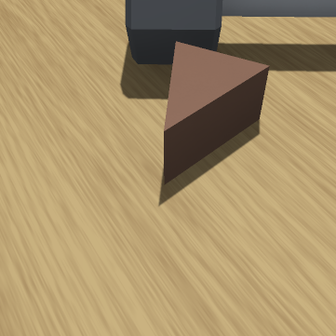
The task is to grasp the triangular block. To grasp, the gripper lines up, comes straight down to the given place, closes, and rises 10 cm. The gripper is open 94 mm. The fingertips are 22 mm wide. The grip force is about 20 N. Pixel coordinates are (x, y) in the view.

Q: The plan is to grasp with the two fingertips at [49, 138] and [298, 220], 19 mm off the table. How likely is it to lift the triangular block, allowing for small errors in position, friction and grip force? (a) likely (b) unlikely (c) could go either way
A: c
